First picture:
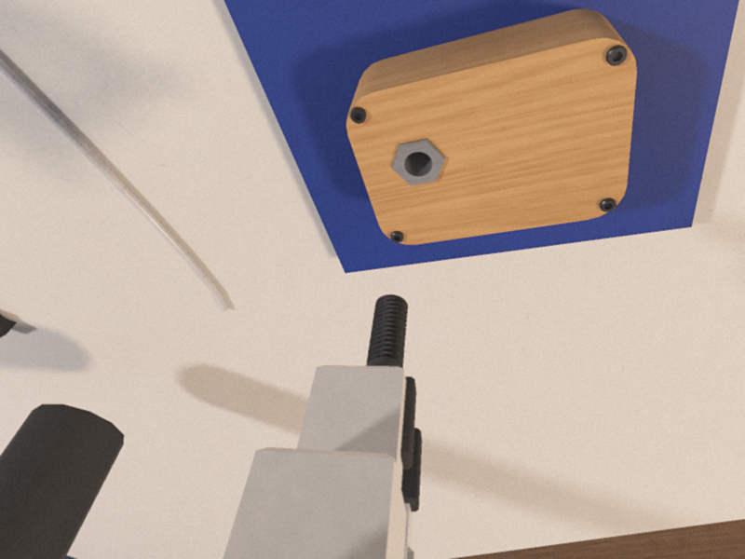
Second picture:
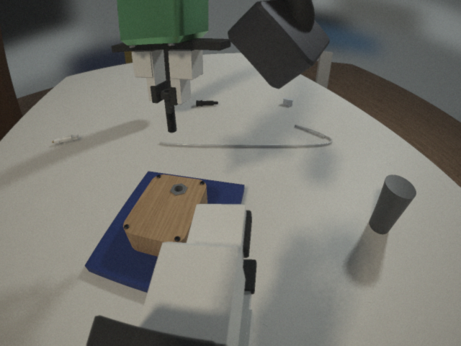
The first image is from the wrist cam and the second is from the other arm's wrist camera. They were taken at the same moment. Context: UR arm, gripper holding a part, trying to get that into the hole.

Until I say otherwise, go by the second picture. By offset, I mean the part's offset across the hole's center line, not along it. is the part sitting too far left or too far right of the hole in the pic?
too far right

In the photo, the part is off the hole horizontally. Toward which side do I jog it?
The left side

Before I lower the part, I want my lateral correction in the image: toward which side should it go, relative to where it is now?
The left.

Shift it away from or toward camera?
Toward

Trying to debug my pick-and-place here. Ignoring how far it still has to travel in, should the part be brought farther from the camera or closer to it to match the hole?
Closer
